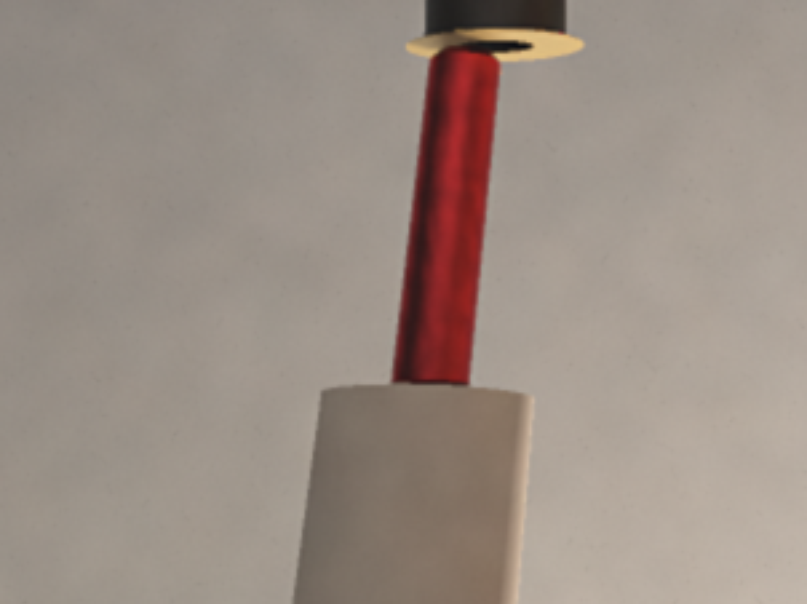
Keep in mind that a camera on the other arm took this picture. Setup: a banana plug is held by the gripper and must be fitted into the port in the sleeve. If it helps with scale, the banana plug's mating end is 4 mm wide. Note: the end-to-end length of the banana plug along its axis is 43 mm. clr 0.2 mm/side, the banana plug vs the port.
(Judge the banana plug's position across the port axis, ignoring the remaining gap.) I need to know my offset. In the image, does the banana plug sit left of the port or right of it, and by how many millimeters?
Left of it, 2 mm
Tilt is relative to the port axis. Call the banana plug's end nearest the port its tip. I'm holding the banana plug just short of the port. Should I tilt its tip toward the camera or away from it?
Toward the camera.
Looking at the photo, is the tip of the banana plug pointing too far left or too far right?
It's pointing too far right.
